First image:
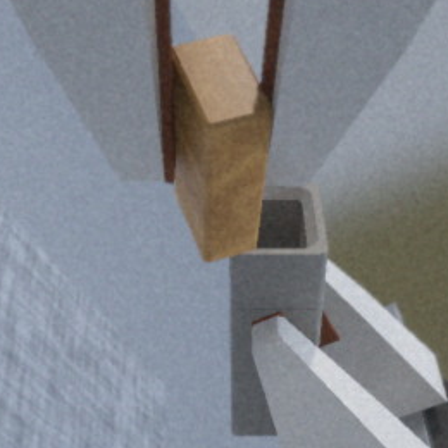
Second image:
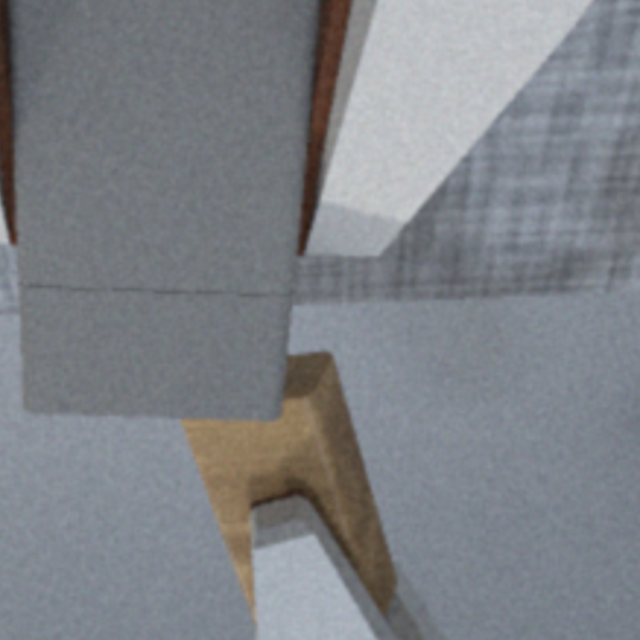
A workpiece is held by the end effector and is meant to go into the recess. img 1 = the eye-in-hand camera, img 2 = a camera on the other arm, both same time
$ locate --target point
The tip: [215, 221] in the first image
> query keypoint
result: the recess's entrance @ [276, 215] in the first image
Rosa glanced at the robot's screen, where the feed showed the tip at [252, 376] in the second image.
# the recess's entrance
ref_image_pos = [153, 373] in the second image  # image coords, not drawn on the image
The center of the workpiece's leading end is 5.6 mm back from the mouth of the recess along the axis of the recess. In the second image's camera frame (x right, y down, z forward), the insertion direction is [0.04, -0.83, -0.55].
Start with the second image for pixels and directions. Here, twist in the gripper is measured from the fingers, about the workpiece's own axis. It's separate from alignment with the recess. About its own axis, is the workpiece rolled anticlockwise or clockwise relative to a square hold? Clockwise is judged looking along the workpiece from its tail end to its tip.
anticlockwise
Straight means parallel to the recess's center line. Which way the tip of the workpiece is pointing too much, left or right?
It points too much to the left.
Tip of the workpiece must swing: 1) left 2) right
2
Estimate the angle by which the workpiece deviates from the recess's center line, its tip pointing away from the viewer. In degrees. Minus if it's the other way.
2
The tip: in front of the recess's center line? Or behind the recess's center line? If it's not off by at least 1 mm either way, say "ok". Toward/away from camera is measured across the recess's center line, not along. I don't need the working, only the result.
behind
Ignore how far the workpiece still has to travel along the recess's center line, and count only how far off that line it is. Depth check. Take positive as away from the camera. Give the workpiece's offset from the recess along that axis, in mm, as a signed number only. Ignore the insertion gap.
+11
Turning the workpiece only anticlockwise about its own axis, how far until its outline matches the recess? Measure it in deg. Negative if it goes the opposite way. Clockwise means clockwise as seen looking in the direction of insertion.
-21
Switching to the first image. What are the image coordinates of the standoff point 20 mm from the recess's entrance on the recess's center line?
[280, 109]
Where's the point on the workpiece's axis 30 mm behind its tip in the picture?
[220, 79]
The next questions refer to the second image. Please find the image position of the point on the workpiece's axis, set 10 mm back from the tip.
[279, 458]
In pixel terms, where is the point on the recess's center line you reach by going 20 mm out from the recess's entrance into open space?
[148, 548]
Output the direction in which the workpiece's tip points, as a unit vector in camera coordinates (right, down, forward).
[-0.30, -0.82, -0.49]
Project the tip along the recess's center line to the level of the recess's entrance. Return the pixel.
[256, 326]
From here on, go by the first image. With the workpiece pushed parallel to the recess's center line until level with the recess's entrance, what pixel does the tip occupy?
[215, 249]
